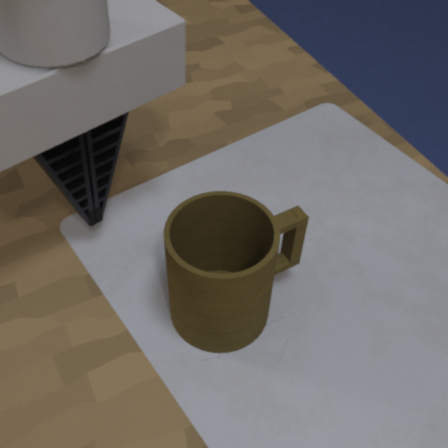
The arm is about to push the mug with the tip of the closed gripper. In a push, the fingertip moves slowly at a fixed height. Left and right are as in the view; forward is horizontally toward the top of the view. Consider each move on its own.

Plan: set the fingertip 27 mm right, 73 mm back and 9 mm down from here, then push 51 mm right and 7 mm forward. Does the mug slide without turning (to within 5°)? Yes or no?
Yes

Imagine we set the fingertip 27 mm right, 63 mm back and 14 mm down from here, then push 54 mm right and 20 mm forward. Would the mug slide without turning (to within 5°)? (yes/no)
no

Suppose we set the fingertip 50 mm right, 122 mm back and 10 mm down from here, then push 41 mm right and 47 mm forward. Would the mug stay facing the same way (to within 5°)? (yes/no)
yes

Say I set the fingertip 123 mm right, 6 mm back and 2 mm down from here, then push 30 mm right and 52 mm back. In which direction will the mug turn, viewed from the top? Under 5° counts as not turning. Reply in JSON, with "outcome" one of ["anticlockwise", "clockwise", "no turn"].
{"outcome": "clockwise"}

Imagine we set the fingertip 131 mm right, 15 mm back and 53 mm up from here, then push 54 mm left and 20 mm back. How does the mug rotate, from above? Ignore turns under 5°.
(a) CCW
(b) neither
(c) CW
a

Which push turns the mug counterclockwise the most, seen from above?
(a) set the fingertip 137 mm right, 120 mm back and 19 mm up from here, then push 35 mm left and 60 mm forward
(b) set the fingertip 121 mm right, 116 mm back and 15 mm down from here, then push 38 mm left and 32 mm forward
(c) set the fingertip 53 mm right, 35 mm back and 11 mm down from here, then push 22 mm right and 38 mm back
(c)

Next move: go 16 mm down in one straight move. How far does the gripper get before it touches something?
All the way

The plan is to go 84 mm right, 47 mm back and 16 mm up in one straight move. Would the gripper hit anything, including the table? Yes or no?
Yes

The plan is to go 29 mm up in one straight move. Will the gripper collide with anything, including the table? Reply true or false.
false
